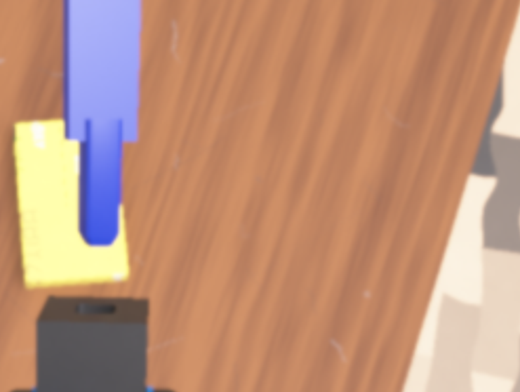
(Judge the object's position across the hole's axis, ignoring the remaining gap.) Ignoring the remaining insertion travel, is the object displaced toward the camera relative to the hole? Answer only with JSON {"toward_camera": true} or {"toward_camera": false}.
{"toward_camera": false}

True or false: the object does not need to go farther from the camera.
True
